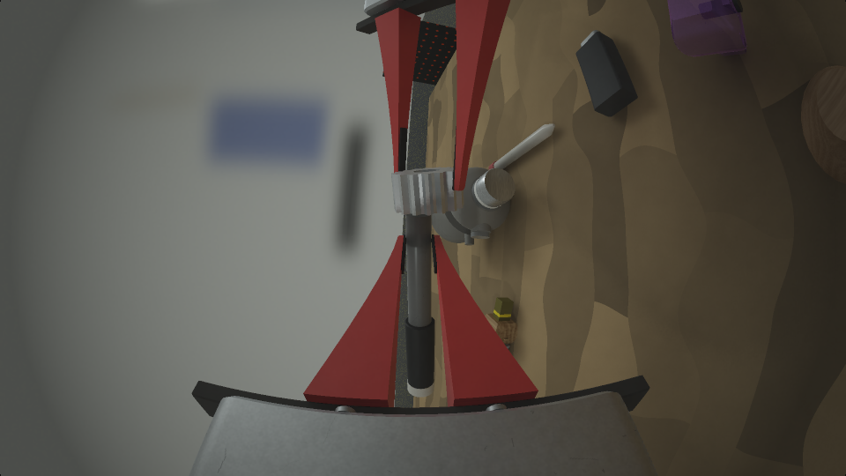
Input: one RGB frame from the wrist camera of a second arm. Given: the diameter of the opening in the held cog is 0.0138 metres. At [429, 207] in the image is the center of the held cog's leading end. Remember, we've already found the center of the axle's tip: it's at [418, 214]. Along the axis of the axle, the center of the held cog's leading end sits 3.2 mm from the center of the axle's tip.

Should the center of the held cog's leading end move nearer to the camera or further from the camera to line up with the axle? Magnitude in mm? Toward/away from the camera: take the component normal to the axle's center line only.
Can't tell exactly from this view: somewhere between 12 mm nearer and 1 mm nearer. I'd look again from closer, or from another side.
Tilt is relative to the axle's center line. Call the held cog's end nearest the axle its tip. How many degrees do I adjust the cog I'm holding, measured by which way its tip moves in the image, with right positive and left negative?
-4°
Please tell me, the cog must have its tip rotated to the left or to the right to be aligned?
To the left.
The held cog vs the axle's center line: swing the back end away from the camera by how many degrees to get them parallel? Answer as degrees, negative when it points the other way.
1
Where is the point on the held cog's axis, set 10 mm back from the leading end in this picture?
[427, 188]
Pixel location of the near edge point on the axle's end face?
[418, 217]
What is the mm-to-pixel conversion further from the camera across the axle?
0.4
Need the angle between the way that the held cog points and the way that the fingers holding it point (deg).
8°
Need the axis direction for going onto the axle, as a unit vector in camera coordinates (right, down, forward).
[0.01, 0.96, 0.28]
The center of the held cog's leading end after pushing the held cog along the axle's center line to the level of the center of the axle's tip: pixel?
[429, 213]
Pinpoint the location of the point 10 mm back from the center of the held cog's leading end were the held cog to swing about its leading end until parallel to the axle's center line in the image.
[429, 188]
